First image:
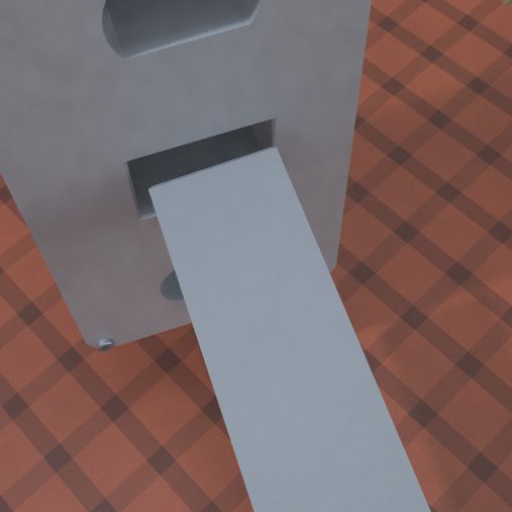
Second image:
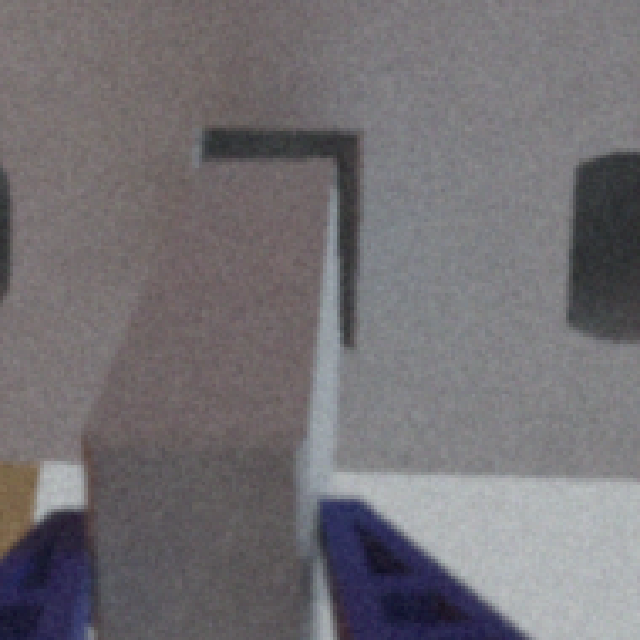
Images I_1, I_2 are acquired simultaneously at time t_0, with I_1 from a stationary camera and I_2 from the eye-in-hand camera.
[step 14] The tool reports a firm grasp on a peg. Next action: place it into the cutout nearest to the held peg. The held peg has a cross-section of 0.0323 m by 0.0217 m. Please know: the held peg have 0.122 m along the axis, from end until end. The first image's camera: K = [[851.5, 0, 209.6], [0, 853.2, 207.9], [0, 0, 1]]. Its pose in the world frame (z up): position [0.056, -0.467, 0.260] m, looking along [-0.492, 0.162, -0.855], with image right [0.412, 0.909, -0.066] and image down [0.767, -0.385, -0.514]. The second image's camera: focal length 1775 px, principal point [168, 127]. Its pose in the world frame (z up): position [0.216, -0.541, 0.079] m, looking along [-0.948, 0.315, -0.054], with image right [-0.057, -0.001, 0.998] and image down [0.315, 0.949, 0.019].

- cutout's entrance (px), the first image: [204, 171]
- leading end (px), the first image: [215, 185]
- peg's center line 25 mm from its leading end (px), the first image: [247, 272]
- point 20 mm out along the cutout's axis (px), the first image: [229, 237]
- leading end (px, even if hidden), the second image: [270, 254]
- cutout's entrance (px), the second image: [276, 240]
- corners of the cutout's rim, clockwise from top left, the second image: [199, 130], [358, 133], [352, 347], [197, 343]
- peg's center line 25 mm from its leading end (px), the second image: [261, 299]
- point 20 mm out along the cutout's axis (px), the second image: [277, 273]
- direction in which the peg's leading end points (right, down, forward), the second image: [0.11, -0.20, 0.97]
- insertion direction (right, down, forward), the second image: [0.06, -0.19, 0.98]
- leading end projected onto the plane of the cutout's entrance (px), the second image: [270, 247]
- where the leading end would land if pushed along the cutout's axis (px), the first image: [210, 172]
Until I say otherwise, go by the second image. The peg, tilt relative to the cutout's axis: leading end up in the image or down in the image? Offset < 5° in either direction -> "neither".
neither
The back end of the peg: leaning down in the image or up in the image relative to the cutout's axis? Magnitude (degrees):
0.3° down
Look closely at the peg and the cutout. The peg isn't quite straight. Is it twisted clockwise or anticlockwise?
anticlockwise
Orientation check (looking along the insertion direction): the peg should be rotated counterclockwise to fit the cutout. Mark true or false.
False
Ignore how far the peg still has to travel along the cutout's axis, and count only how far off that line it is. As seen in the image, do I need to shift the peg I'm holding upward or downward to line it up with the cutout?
upward
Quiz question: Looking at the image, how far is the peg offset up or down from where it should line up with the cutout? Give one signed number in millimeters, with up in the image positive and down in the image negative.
-1.3 mm
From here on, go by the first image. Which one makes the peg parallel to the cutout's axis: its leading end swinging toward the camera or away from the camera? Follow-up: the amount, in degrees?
3.2° away
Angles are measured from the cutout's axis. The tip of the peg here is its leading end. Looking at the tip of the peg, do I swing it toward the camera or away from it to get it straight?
Away
